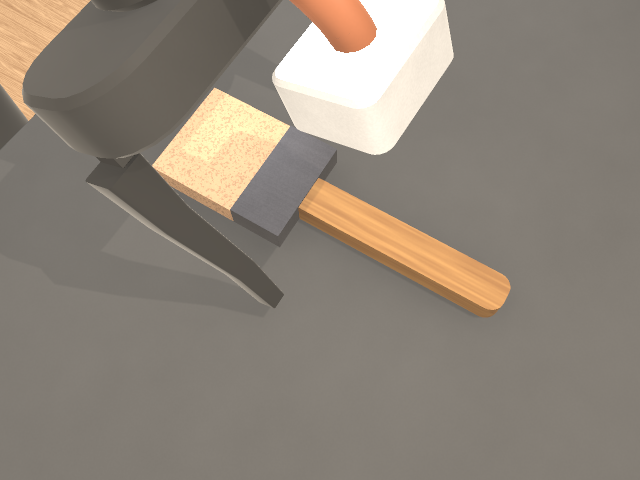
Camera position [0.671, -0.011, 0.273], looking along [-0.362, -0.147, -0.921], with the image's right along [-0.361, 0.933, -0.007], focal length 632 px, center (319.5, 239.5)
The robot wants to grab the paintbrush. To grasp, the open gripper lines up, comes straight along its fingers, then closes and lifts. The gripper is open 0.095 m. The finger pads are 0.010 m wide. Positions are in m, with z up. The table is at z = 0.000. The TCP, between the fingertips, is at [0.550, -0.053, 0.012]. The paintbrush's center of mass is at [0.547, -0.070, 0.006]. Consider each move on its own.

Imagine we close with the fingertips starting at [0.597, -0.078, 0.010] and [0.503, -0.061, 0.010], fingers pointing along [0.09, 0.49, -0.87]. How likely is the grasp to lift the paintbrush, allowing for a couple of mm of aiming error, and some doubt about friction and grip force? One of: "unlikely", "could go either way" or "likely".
likely

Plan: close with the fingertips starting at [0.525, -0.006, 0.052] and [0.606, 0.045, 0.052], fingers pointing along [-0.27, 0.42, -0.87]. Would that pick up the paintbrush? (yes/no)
no

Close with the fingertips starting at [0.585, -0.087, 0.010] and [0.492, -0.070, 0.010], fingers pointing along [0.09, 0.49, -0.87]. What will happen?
It's held firmly, and lifts cleanly.

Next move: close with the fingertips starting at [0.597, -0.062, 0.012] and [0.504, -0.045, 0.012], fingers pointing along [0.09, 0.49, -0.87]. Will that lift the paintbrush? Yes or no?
Yes

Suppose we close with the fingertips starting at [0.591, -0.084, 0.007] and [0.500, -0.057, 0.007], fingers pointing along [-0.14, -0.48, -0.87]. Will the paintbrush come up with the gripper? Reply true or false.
true
